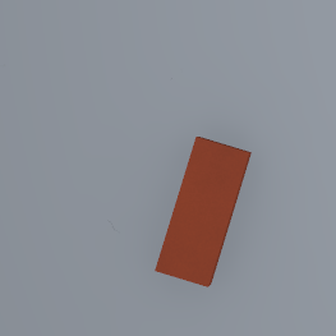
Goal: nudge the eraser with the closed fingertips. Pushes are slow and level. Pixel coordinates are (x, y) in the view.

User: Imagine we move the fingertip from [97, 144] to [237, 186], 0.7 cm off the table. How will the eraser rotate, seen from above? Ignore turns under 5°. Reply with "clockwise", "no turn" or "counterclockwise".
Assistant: clockwise
